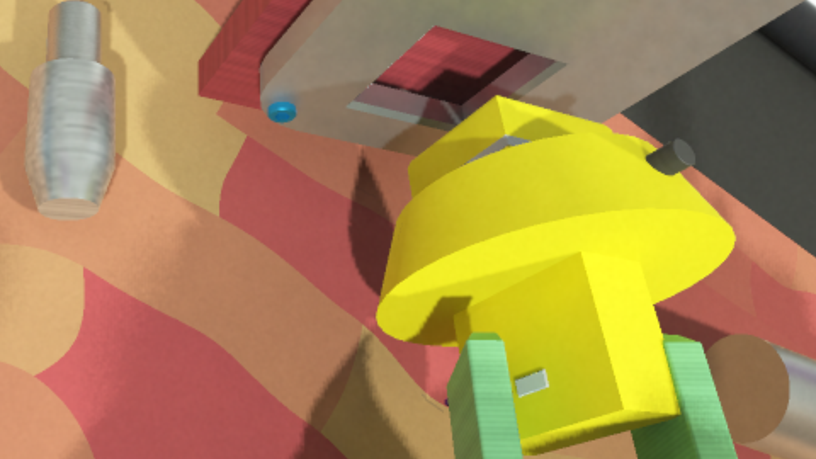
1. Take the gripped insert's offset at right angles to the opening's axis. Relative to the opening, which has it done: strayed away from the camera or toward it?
away

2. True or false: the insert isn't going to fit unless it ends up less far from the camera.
True

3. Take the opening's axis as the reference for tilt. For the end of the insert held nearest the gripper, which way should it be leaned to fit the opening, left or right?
left

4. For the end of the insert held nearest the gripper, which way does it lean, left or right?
right

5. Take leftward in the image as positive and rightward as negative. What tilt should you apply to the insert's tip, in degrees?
-2°

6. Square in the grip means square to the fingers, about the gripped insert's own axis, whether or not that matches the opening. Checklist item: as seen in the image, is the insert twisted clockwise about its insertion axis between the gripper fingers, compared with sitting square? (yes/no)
Yes

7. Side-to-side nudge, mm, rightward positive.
-6 mm
